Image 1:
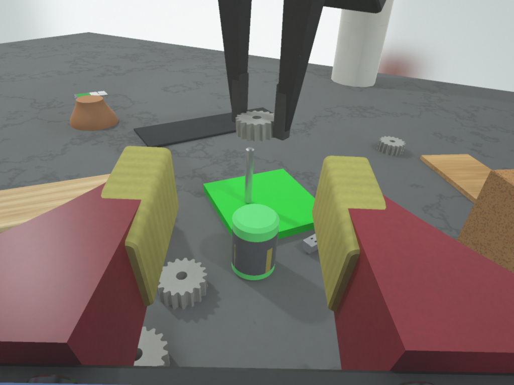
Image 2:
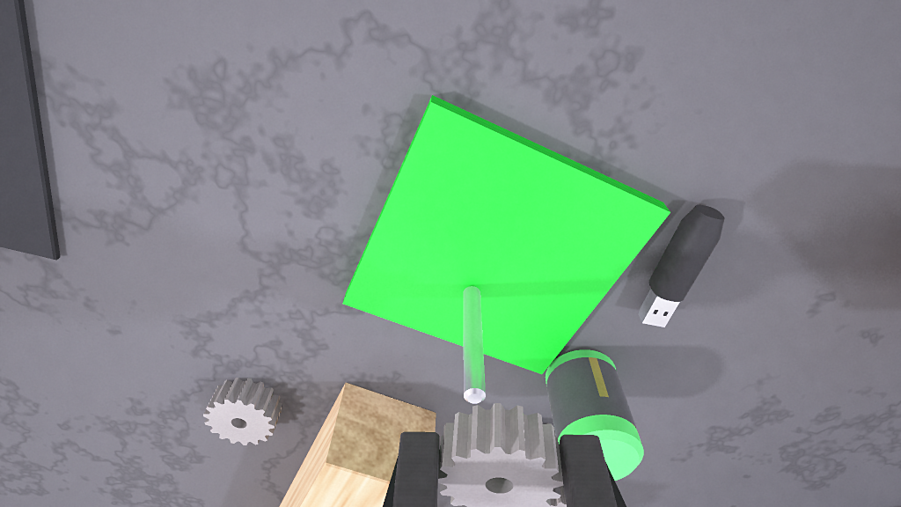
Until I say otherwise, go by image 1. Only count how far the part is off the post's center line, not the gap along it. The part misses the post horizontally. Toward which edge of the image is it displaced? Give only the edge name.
right

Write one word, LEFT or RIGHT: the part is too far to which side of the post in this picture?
RIGHT

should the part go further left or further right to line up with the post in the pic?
further left

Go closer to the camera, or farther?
Farther.

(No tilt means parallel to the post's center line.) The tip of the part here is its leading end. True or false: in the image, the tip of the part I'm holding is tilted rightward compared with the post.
True

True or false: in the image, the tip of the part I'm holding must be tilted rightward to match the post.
False

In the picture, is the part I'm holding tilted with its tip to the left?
No
